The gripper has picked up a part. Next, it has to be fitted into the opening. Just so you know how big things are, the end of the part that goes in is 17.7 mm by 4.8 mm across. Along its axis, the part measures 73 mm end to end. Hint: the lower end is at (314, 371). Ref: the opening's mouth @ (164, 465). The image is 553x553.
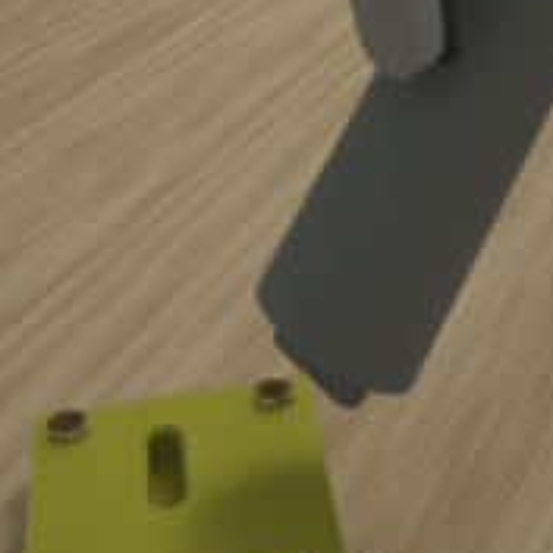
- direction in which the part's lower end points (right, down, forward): [-0.45, 0.76, 0.47]
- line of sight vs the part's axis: 62.2°
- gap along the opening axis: 1.36 cm
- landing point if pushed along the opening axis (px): (323, 445)
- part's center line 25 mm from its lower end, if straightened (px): (295, 214)

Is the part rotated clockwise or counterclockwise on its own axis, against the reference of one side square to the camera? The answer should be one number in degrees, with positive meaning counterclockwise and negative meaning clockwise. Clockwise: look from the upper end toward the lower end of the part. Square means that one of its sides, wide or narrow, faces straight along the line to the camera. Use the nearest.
-31.0

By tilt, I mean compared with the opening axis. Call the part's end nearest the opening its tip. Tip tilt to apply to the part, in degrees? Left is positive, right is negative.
-30.3°

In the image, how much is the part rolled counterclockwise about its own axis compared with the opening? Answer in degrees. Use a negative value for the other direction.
36.6

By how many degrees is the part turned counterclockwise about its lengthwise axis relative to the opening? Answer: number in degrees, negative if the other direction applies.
36.6
